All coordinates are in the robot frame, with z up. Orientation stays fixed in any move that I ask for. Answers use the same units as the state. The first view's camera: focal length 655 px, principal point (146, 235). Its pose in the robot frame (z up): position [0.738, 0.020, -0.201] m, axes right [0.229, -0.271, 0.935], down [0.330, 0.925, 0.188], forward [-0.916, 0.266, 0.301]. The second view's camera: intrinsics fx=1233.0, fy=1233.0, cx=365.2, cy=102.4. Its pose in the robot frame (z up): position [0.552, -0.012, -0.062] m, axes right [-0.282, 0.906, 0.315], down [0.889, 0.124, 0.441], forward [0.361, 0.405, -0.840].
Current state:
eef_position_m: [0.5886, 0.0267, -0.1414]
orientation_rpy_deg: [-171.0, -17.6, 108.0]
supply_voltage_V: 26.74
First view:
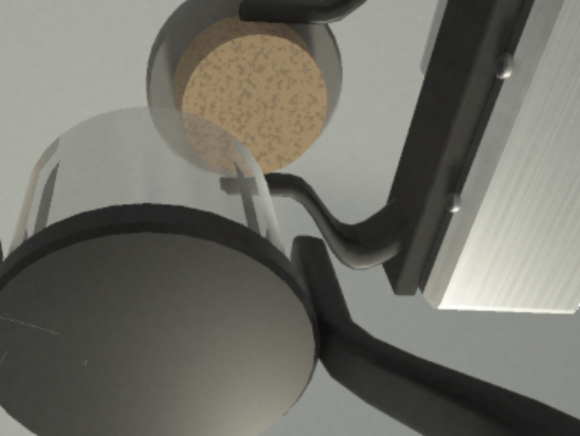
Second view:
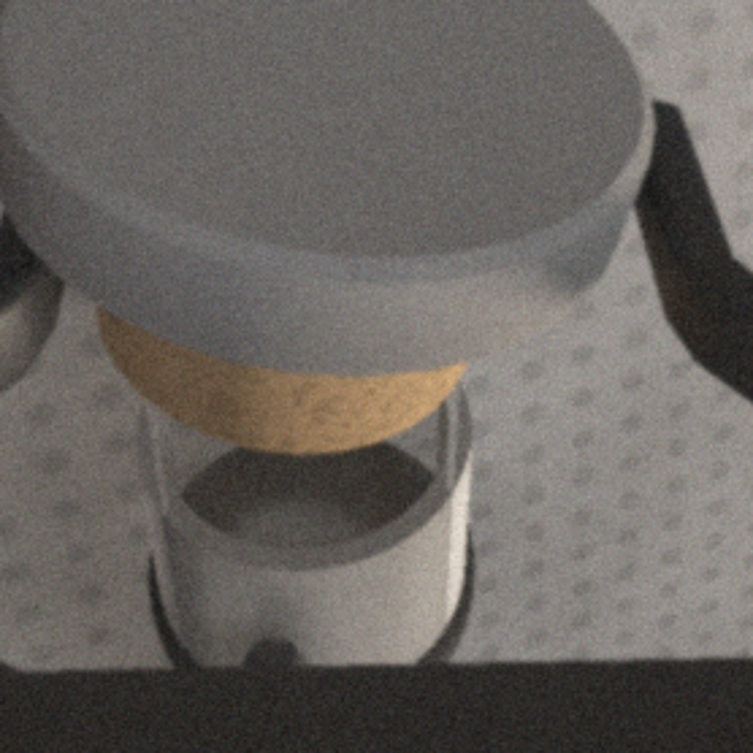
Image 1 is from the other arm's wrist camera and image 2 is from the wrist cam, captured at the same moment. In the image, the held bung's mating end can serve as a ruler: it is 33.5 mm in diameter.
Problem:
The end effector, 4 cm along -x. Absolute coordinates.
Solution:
[0.5486, 0.0267, -0.1414]

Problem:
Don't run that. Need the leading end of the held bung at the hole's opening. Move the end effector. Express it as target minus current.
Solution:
[0.0353, 0.0197, -0.0277]
